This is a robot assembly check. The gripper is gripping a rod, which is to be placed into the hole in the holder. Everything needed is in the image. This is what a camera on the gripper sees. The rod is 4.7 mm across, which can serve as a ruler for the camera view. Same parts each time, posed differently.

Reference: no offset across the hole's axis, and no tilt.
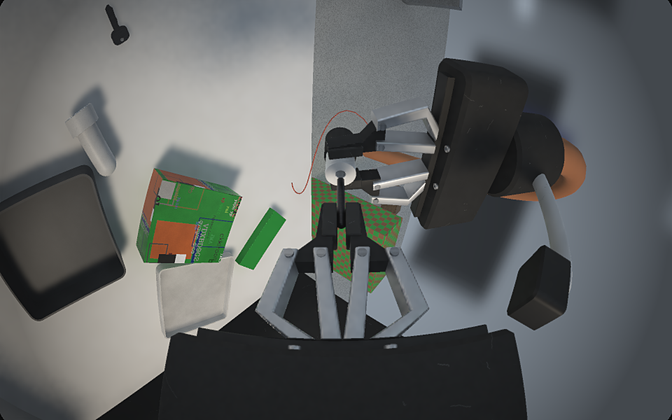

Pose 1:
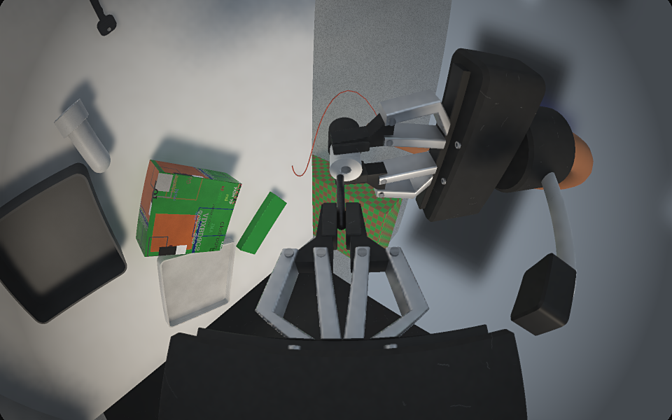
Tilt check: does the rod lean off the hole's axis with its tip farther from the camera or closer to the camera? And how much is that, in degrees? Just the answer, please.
1 degree closer
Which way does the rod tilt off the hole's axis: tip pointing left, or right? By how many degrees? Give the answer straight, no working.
0 degrees
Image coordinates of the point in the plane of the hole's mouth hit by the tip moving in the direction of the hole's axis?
[340, 175]
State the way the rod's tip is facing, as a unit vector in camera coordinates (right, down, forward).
[-0.01, -0.82, 0.57]

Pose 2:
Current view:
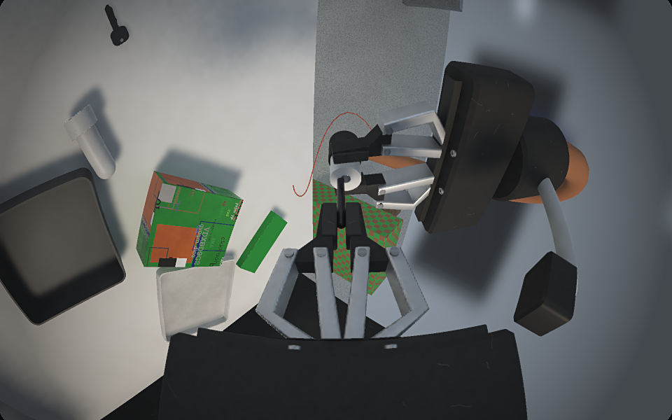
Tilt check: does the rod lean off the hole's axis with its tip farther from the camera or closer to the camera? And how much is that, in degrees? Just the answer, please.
0 degrees
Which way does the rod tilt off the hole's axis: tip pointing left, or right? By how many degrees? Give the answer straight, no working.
0 degrees
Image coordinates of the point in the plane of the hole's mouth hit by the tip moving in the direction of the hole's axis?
[340, 179]
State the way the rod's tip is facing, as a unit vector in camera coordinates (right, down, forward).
[0.00, -0.75, 0.66]

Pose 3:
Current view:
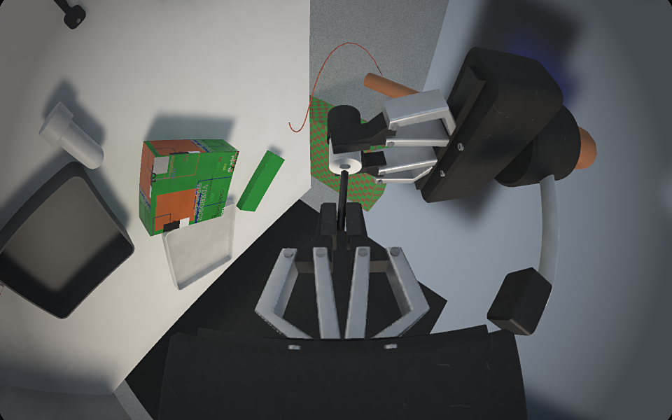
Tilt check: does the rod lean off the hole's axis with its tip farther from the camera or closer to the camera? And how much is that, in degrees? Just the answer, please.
3 degrees farther
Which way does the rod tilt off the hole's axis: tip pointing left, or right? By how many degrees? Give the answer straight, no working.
5 degrees right
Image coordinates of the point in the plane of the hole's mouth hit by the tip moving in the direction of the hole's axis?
[344, 167]
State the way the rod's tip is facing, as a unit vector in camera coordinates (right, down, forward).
[0.08, -0.91, 0.40]

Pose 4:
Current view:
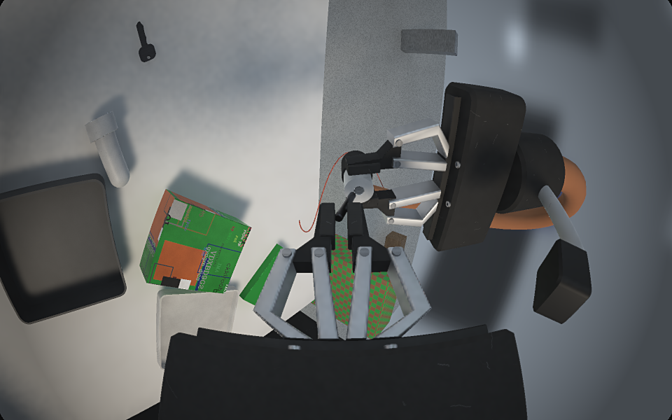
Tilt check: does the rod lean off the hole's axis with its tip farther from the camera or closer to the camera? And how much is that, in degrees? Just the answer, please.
16 degrees farther
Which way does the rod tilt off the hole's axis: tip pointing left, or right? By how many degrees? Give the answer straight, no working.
13 degrees right
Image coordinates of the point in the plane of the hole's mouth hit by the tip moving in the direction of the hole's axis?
[352, 191]
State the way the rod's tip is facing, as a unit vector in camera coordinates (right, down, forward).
[0.26, -0.38, 0.89]

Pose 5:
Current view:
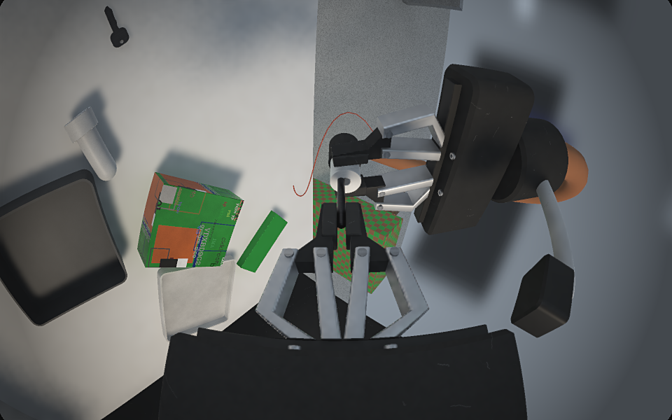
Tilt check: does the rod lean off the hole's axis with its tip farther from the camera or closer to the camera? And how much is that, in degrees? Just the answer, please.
0 degrees
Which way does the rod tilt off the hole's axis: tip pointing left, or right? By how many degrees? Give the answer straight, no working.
0 degrees
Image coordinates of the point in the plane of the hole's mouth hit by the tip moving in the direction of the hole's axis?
[341, 179]
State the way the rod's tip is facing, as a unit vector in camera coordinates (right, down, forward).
[0.01, -0.75, 0.66]

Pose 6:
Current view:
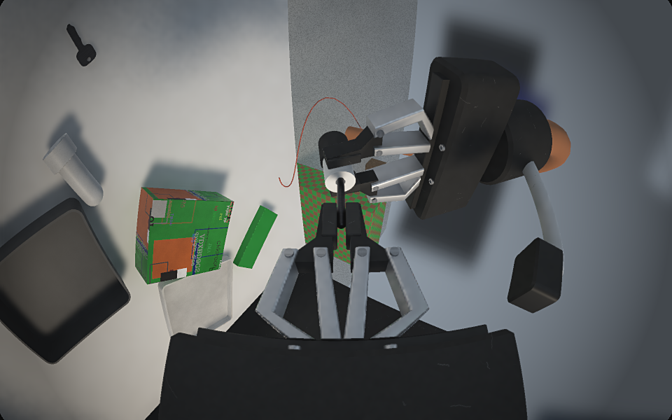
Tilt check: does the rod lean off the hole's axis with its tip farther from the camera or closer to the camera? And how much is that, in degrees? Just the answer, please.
6 degrees farther
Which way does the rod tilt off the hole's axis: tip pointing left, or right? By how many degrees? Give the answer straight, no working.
6 degrees right
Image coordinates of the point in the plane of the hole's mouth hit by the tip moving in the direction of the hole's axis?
[340, 177]
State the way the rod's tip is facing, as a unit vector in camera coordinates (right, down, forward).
[0.00, -0.75, 0.66]

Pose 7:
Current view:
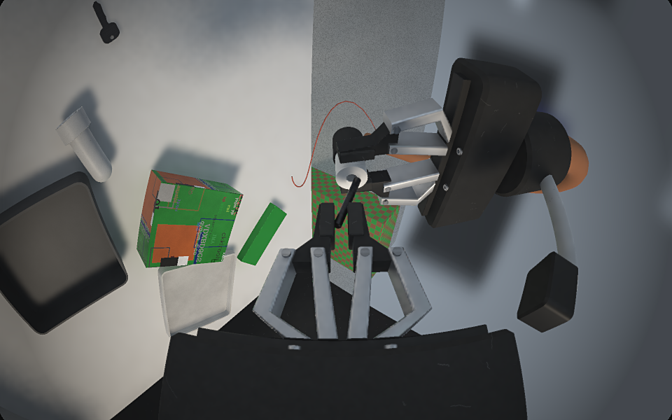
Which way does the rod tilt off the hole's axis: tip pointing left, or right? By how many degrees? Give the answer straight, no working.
22 degrees right
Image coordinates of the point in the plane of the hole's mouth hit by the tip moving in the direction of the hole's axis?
[357, 178]
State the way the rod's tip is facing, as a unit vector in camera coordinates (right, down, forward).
[0.35, -0.75, 0.56]
